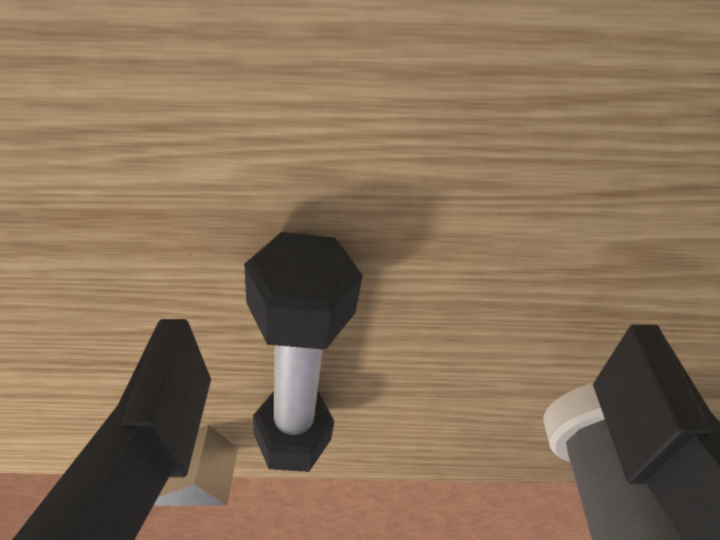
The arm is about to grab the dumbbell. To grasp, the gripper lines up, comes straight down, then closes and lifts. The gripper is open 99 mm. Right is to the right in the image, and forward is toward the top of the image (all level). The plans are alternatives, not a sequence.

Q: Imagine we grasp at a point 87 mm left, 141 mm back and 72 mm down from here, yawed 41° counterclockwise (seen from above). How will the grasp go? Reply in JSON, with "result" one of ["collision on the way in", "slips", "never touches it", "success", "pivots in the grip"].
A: {"result": "collision on the way in"}

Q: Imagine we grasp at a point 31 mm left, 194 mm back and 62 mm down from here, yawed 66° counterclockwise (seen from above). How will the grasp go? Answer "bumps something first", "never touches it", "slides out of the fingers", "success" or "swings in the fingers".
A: slides out of the fingers

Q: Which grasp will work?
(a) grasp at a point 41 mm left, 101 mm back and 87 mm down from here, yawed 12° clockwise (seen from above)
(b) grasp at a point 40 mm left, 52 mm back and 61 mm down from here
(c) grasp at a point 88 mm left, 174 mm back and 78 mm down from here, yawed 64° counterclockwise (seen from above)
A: (a)

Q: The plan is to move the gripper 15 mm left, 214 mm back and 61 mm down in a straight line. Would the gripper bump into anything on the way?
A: Yes.

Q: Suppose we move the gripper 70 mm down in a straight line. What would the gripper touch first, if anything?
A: Nothing

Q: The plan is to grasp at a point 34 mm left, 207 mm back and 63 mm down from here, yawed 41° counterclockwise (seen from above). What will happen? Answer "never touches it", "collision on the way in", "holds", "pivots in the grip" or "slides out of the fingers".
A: slides out of the fingers
